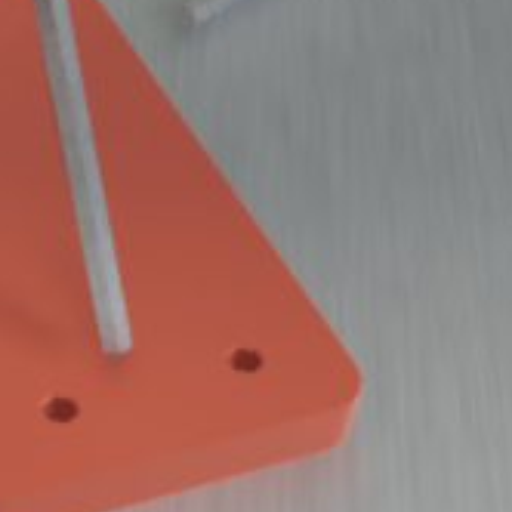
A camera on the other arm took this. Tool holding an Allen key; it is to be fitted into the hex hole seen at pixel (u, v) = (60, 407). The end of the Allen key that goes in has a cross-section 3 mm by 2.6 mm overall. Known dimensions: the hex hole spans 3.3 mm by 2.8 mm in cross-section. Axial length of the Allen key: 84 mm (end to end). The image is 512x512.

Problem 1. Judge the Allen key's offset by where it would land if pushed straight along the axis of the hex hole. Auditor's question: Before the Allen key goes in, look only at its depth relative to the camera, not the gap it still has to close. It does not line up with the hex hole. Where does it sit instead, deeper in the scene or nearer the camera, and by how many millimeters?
Deeper in the scene, 5.2 mm
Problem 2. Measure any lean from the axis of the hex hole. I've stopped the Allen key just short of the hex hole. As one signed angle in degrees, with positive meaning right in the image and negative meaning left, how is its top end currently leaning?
-16°
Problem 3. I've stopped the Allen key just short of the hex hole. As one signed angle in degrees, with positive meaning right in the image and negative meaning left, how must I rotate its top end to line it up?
16°
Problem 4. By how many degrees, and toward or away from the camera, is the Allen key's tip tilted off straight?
19 degrees, toward the camera.
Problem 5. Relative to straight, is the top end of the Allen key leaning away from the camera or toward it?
It leans 19 degrees away from the camera.
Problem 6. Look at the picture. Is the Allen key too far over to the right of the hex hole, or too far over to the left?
right
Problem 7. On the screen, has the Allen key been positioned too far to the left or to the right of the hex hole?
It has been positioned too far to the right.
